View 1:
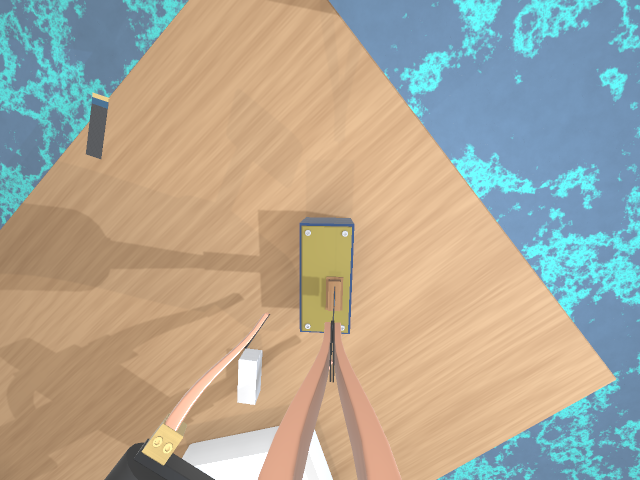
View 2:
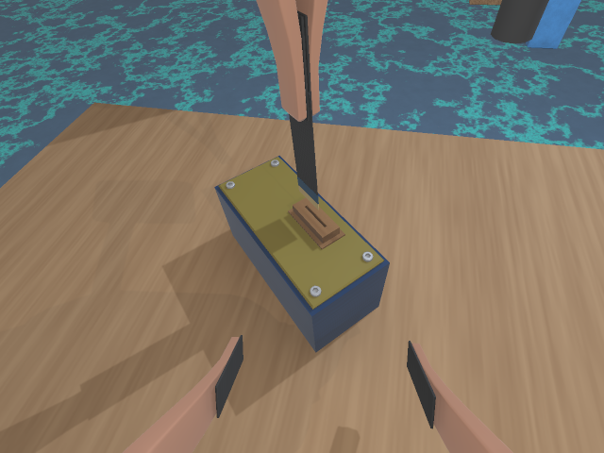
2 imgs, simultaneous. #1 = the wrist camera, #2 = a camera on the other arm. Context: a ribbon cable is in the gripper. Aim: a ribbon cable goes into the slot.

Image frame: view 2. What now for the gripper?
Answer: Shift the ribbon cable 0.003 m to the right and 0.004 m nearer to the camera. Then slide it straight in.
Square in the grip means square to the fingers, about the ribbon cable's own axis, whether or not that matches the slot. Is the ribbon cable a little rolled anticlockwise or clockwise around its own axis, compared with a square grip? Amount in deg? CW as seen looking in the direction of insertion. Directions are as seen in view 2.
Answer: 0°
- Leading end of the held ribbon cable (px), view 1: (334, 294)
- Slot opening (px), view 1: (334, 296)
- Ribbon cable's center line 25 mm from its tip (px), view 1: (333, 309)
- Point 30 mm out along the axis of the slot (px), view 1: (334, 314)
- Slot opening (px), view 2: (315, 215)
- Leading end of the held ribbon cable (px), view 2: (308, 199)
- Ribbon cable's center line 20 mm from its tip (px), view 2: (305, 169)
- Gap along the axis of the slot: 0.007 m
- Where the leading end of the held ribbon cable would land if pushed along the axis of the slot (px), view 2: (309, 209)
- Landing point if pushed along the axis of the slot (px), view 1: (334, 290)
